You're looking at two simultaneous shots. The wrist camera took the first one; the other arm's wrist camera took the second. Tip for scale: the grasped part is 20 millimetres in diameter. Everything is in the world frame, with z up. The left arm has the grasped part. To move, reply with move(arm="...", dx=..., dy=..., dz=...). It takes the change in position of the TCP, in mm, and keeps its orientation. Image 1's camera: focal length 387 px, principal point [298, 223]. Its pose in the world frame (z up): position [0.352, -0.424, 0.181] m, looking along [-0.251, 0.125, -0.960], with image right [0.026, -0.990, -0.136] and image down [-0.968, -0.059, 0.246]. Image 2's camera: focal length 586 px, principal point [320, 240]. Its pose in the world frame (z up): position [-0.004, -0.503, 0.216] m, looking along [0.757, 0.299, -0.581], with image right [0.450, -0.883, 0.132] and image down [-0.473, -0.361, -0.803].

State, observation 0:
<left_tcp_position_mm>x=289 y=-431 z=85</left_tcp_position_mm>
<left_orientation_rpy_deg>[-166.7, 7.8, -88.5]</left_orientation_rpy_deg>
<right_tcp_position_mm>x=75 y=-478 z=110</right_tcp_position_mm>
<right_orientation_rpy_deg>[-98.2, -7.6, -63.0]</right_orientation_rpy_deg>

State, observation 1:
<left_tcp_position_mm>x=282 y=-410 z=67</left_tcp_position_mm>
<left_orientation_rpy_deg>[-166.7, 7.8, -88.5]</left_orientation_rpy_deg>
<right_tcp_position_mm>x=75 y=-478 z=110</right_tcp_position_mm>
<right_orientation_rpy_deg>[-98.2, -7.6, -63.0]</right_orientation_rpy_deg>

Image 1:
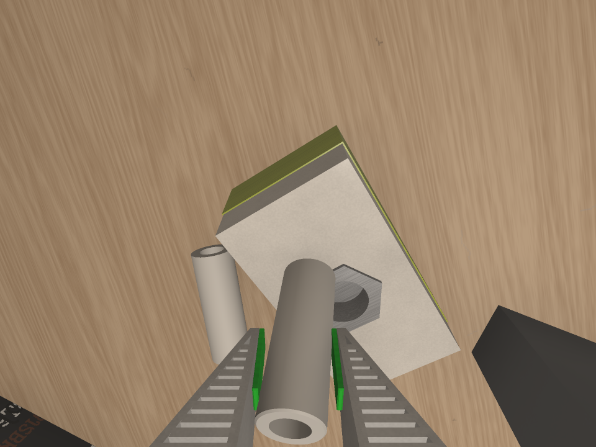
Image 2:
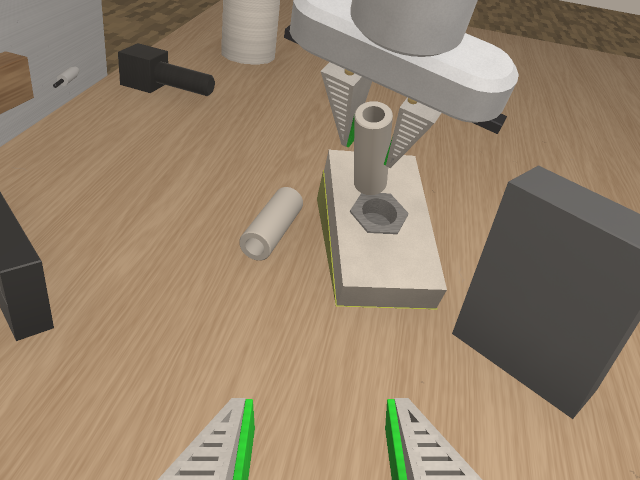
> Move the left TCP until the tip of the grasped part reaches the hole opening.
move(arm="left", dx=-13, dy=-14, dz=-9)

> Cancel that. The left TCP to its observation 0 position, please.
move(arm="left", dx=7, dy=-21, dz=18)
